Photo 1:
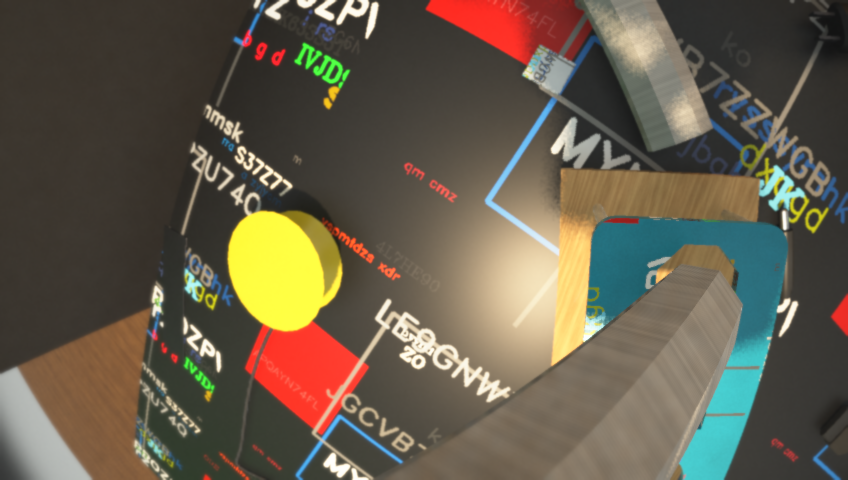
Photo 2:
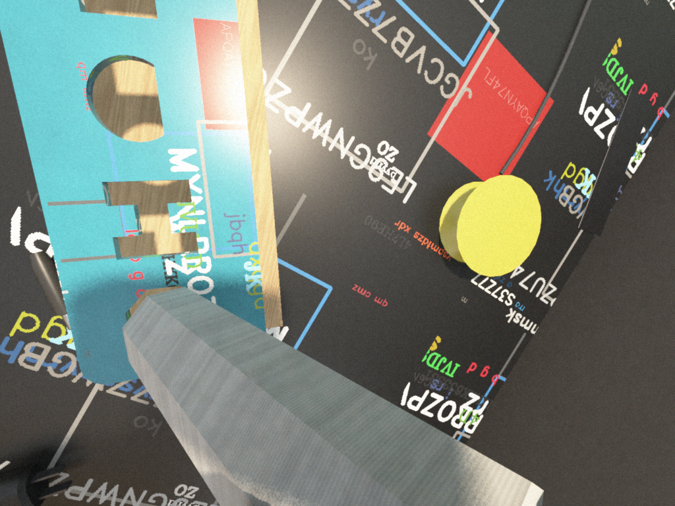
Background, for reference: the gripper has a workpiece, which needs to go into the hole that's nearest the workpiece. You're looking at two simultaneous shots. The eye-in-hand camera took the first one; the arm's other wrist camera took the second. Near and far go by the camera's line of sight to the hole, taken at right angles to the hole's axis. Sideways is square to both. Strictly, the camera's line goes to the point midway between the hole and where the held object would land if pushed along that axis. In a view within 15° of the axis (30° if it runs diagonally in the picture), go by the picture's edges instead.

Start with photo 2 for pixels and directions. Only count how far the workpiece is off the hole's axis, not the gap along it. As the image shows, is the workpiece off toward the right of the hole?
Yes

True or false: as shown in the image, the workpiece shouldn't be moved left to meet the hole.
False

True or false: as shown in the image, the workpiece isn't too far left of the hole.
True

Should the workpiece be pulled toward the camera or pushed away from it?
pushed

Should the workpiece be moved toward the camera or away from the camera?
away from the camera

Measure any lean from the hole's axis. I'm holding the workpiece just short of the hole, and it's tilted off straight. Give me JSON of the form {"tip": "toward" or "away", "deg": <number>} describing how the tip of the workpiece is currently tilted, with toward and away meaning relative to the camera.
{"tip": "away", "deg": 16}

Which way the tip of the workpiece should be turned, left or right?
It should be turned to the right.

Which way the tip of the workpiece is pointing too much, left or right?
It points too much to the left.

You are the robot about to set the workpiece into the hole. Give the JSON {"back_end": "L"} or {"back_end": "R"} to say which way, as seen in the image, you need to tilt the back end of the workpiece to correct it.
{"back_end": "L"}
